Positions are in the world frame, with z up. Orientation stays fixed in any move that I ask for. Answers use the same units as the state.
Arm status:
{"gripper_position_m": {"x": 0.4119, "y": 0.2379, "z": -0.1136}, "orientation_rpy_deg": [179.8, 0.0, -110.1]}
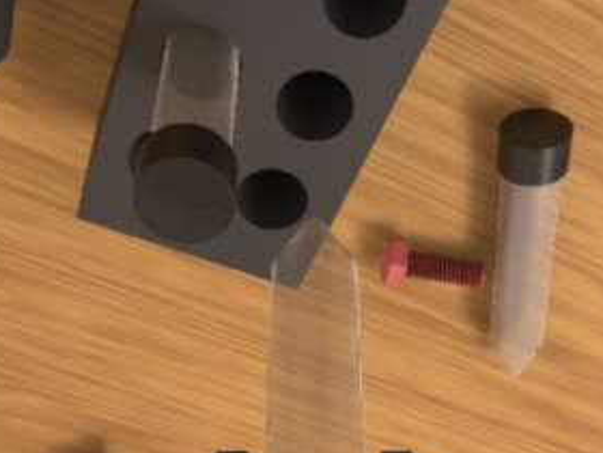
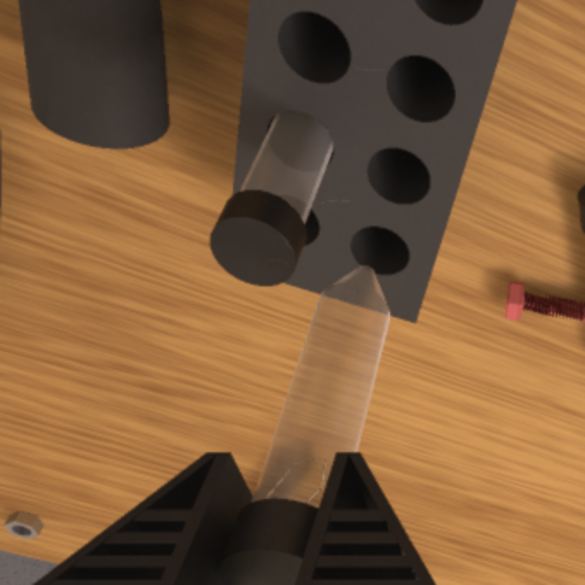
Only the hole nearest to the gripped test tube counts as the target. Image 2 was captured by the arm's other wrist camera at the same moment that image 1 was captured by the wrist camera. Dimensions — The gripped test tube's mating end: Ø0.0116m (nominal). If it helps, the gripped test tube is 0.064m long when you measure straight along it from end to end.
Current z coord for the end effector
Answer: -0.1136
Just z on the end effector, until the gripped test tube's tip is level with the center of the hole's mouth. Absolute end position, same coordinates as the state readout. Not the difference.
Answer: {"x": 0.4119, "y": 0.2379, "z": -0.1479}
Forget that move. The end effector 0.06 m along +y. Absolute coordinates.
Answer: {"x": 0.4119, "y": 0.2979, "z": -0.1136}
